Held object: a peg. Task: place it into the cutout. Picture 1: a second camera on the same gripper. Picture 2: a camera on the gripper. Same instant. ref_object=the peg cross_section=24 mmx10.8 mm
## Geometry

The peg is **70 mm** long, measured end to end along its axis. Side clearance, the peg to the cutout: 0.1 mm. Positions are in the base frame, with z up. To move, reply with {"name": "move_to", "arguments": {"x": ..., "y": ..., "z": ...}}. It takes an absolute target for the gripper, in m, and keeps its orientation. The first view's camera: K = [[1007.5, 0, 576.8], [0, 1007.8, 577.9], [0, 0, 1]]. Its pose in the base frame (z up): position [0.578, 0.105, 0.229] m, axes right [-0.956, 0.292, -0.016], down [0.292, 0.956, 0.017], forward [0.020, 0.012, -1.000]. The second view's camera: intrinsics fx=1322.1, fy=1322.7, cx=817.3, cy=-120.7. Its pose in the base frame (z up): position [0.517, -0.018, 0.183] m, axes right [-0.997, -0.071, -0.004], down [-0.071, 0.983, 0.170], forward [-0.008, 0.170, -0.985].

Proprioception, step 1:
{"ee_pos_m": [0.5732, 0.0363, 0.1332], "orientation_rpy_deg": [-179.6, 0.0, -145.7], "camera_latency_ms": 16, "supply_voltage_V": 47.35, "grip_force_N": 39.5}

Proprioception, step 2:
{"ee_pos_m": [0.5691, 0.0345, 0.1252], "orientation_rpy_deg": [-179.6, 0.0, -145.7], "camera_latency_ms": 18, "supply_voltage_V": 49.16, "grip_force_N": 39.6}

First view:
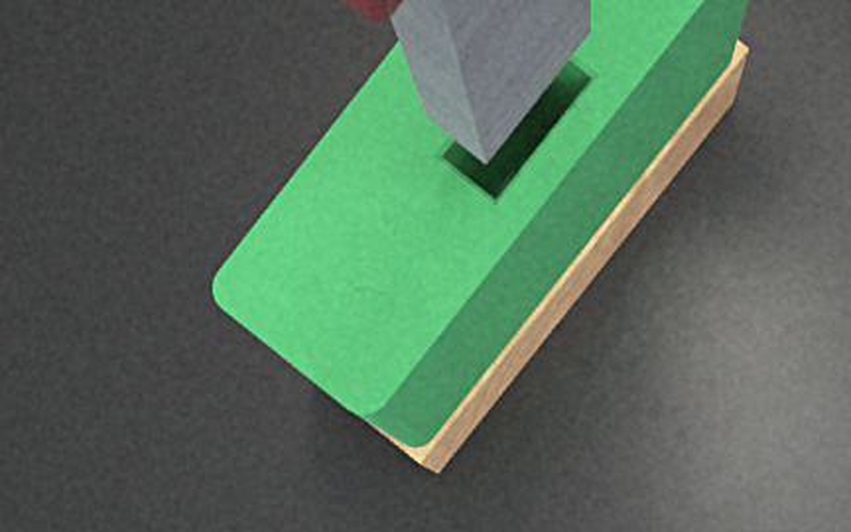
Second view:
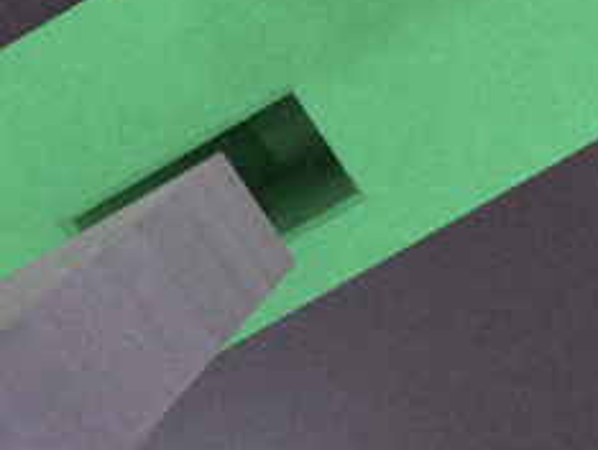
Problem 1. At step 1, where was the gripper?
[0.5732, 0.0363, 0.1332]
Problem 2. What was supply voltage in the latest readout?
49.16 V
